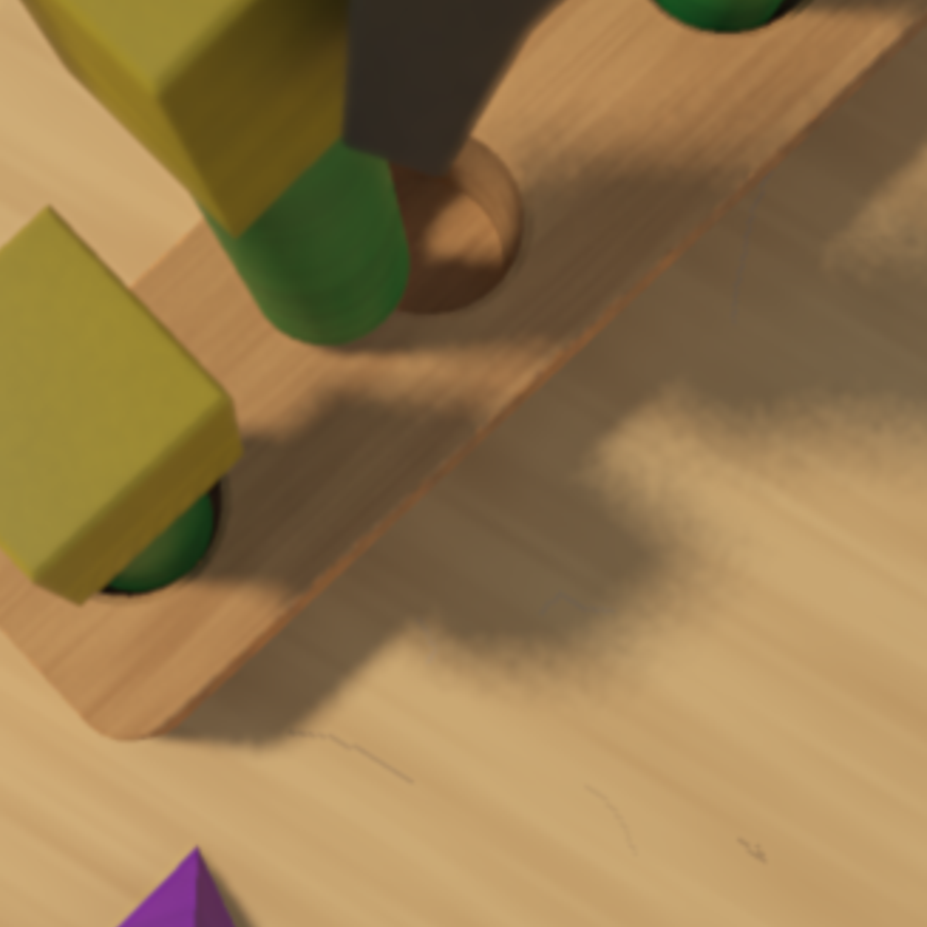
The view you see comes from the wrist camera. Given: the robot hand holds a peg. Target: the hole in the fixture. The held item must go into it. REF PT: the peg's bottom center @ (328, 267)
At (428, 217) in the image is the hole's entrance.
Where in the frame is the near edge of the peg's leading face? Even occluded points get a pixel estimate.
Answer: (314, 345)
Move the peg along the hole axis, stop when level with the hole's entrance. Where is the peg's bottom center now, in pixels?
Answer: (328, 277)
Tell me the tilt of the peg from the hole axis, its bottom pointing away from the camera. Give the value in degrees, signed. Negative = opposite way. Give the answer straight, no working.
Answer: 0
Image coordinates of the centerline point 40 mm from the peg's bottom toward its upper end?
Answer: (251, 82)
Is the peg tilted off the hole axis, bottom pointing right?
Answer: Yes
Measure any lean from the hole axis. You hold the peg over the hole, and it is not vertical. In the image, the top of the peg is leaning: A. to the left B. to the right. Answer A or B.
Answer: A
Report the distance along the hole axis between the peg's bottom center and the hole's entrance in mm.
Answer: 3 mm
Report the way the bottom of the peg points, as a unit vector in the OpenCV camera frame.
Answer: [0.19, 0.08, 0.98]
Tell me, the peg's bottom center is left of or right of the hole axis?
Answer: Left
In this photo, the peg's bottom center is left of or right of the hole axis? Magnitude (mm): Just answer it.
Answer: Left, 9 mm
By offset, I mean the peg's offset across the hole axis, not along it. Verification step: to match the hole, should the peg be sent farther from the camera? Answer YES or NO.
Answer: YES
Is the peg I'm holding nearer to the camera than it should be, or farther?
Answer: It's nearer than it should be.
